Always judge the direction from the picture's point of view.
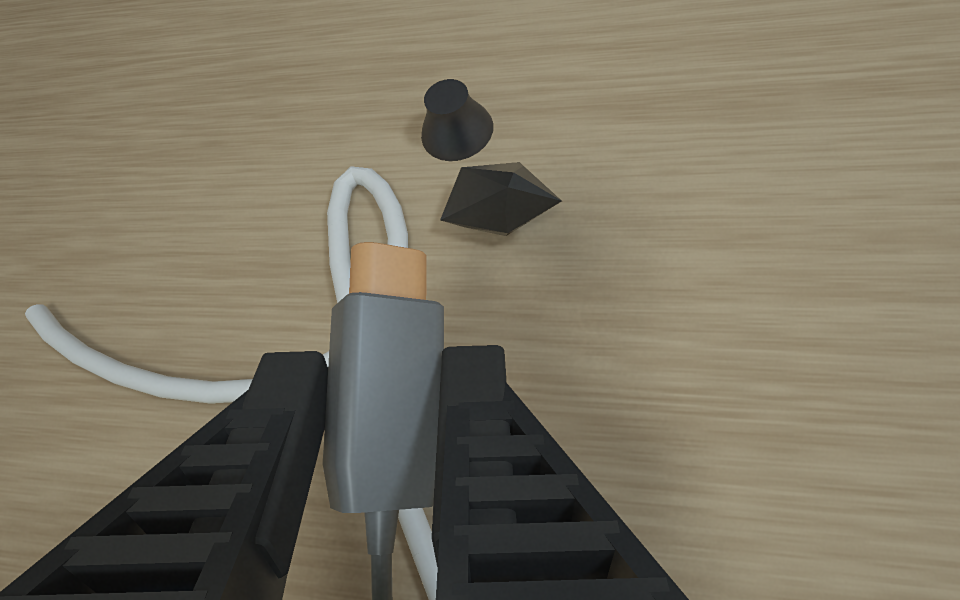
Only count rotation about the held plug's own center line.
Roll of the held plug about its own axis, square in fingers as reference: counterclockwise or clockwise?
Clockwise
